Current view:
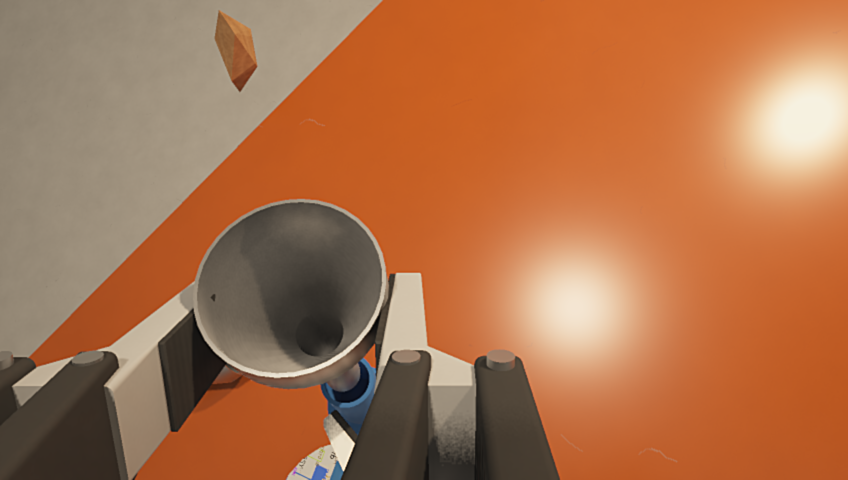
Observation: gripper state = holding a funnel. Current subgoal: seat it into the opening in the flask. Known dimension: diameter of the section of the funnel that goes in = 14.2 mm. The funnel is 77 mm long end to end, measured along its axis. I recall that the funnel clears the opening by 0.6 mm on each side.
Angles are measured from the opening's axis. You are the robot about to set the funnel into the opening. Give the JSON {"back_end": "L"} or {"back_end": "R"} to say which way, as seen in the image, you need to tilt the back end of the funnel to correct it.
{"back_end": "L"}
